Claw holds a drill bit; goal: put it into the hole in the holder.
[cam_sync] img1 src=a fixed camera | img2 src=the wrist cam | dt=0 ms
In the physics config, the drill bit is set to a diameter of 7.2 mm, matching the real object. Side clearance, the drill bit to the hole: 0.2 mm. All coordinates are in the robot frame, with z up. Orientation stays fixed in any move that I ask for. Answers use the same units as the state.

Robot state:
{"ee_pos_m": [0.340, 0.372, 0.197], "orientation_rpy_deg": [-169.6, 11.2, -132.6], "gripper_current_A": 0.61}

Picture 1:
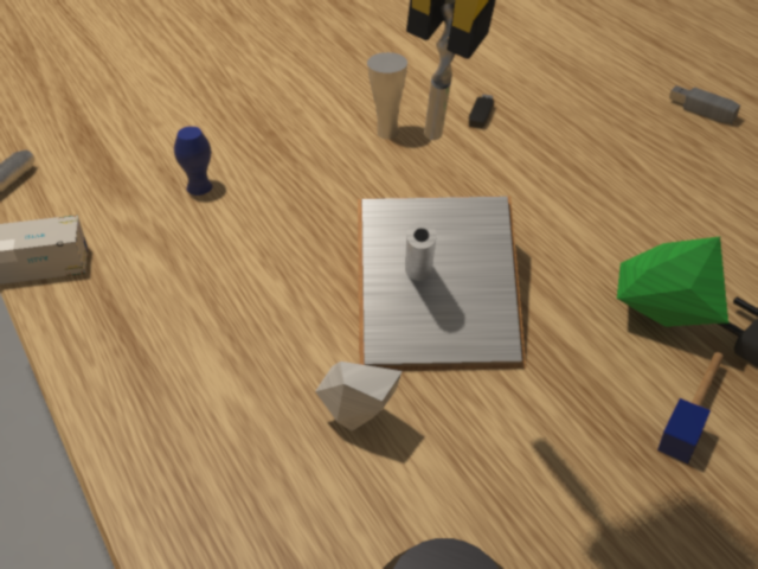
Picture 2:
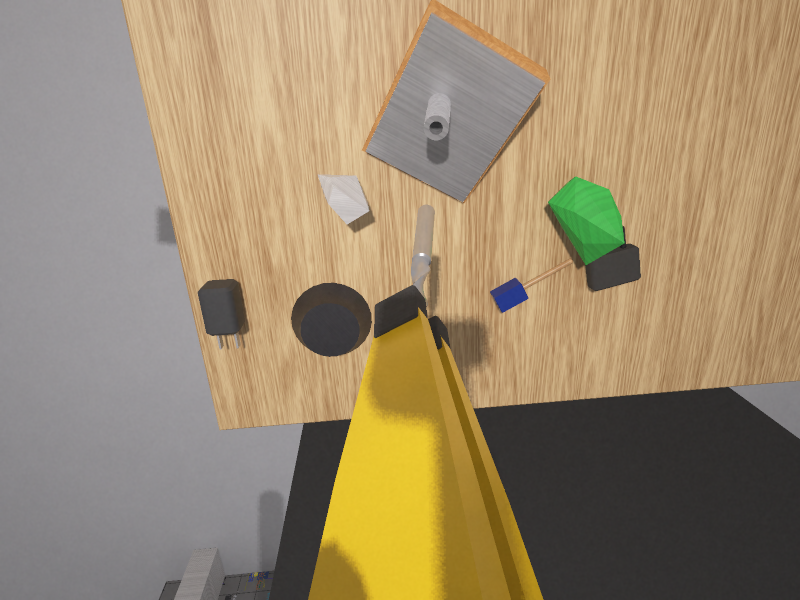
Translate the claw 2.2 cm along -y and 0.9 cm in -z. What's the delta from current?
[0.000, -0.022, -0.009]
